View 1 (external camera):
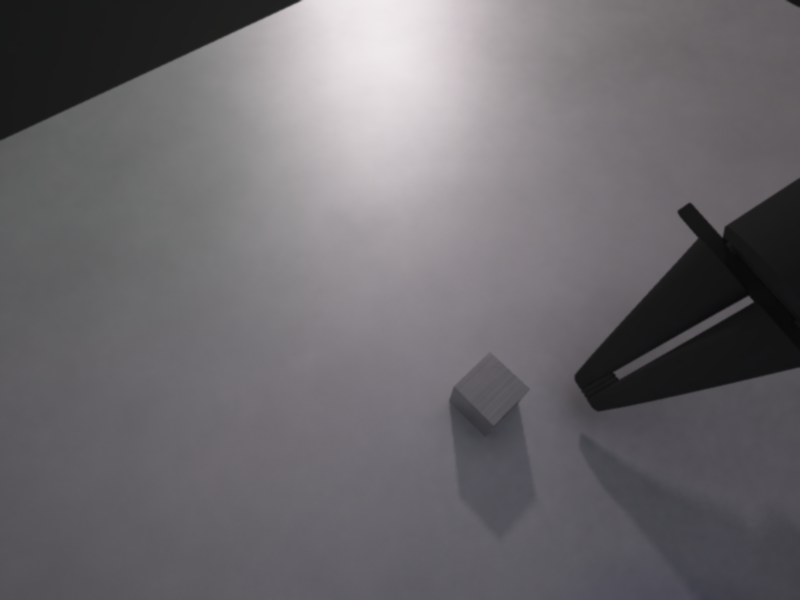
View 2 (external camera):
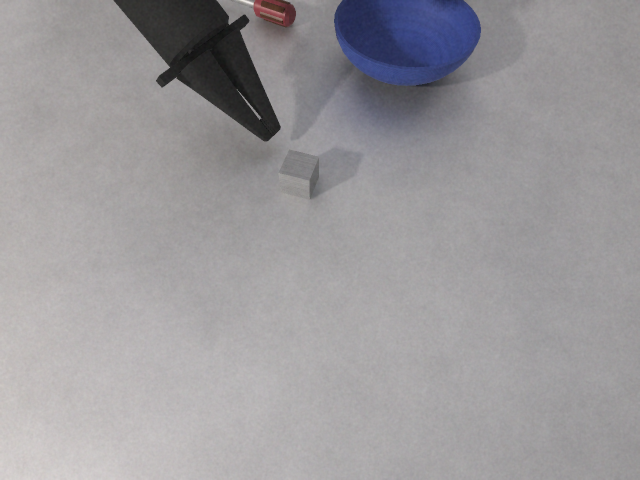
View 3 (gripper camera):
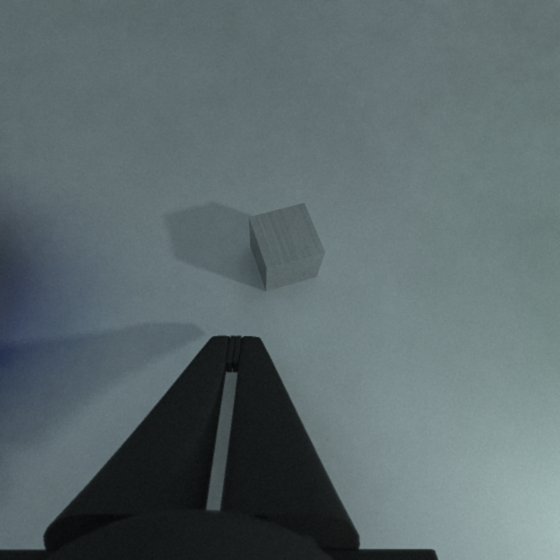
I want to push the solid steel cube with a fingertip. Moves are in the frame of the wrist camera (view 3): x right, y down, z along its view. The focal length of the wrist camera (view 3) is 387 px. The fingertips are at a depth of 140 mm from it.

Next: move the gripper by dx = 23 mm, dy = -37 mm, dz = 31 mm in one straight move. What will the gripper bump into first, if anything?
The solid steel cube
